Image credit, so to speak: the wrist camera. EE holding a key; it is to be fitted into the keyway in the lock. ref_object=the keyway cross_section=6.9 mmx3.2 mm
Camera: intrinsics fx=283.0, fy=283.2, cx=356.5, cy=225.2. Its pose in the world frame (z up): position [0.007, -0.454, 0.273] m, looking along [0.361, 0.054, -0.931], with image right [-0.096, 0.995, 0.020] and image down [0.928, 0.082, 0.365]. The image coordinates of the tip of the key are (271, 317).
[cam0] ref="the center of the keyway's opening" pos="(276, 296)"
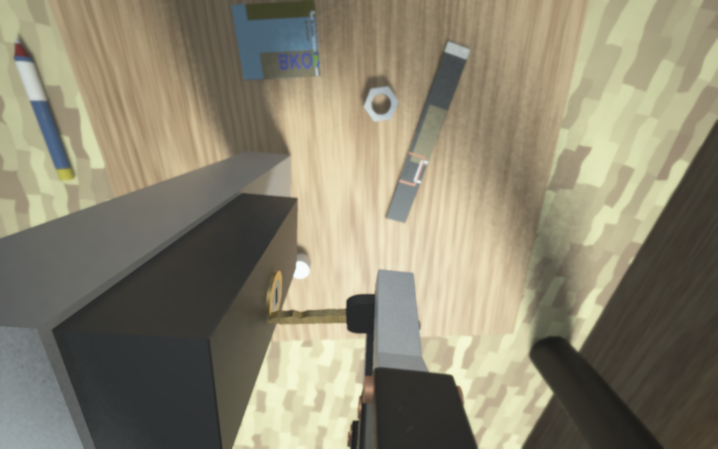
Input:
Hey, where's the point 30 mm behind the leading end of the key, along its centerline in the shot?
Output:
(356, 315)
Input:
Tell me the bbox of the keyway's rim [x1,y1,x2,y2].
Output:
[275, 285, 277, 306]
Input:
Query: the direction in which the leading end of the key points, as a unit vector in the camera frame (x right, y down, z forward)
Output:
[-1.00, 0.02, -0.02]
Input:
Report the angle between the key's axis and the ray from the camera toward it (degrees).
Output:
75 degrees
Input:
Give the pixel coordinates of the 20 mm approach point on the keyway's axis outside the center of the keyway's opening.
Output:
(329, 299)
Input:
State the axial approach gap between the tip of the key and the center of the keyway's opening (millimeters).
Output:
0.3 mm
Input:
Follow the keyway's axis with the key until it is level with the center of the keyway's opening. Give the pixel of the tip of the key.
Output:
(270, 317)
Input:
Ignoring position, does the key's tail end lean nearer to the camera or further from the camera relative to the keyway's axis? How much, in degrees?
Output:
nearer, 3 degrees
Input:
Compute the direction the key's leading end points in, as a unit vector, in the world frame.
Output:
[0.10, -0.99, 0.01]
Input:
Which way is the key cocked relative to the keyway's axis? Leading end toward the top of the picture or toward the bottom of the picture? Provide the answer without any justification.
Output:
down
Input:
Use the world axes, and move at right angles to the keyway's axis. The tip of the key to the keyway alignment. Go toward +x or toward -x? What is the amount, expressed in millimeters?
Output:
-x, 2.5 mm
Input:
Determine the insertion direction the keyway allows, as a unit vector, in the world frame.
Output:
[0.00, -1.00, 0.00]
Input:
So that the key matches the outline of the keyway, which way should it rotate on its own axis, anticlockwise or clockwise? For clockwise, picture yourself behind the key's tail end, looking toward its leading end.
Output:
clockwise
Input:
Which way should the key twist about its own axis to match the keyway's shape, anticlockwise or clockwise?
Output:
clockwise
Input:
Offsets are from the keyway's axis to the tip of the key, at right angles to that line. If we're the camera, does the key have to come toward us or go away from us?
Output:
away from us
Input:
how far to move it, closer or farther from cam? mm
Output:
farther, 5.5 mm
